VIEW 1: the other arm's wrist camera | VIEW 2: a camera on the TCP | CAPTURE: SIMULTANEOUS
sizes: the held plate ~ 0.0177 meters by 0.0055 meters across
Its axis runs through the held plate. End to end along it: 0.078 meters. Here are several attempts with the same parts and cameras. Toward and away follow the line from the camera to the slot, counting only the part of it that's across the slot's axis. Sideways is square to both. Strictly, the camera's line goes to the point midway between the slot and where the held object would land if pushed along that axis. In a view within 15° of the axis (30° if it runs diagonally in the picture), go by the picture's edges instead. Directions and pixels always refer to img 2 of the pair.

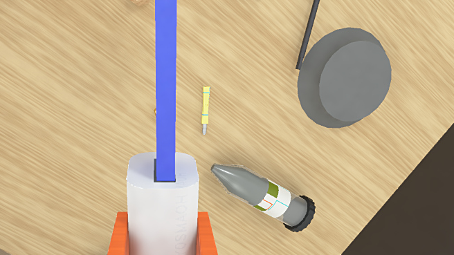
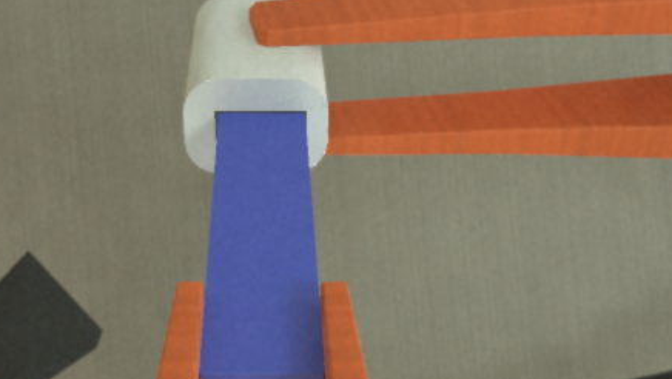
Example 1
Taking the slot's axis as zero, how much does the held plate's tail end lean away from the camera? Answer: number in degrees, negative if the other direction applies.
0
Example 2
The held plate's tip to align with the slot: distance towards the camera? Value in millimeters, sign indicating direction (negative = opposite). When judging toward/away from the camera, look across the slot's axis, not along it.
-0.3
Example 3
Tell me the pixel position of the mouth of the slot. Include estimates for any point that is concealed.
(260, 125)

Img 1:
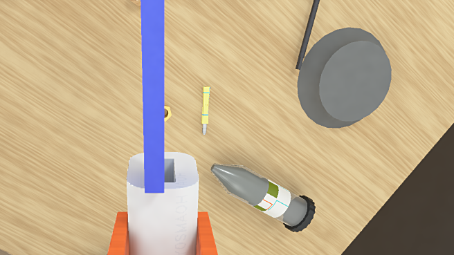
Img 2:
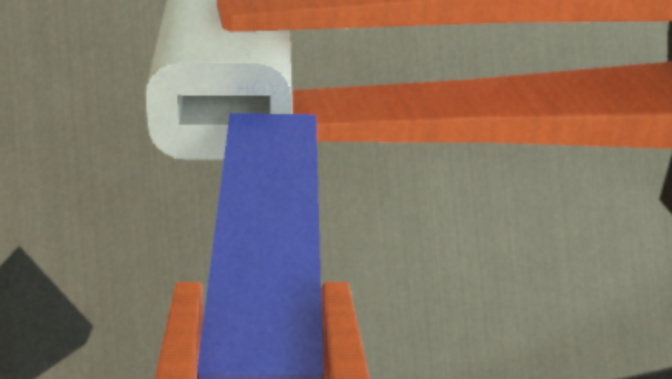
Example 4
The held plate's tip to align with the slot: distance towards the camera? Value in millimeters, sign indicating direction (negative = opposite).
+2.6
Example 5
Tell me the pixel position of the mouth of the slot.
(224, 110)

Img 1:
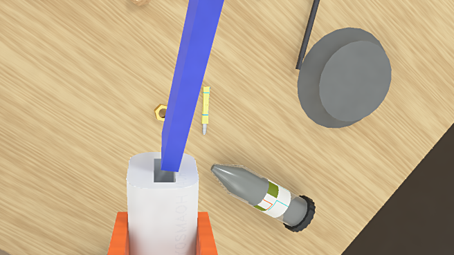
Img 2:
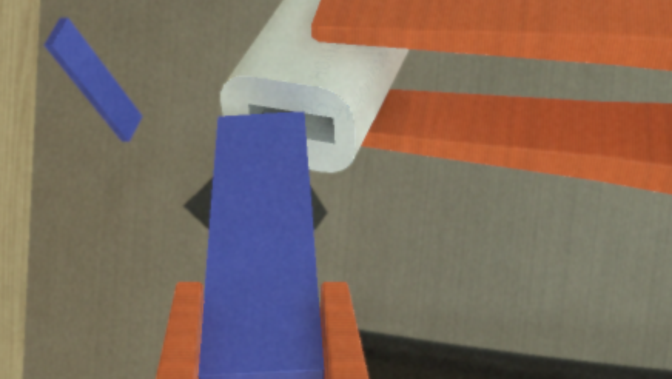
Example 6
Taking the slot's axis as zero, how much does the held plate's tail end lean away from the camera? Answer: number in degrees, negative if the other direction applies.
-19
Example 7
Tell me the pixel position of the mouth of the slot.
(291, 123)
